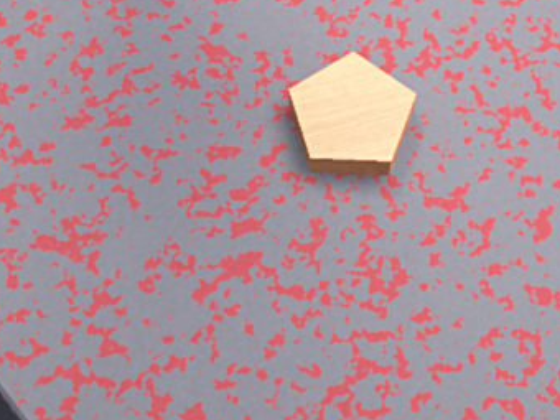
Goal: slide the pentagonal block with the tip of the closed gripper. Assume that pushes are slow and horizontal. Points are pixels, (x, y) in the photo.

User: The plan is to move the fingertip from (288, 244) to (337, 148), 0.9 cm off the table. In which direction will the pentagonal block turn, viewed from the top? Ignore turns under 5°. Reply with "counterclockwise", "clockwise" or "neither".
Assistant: neither
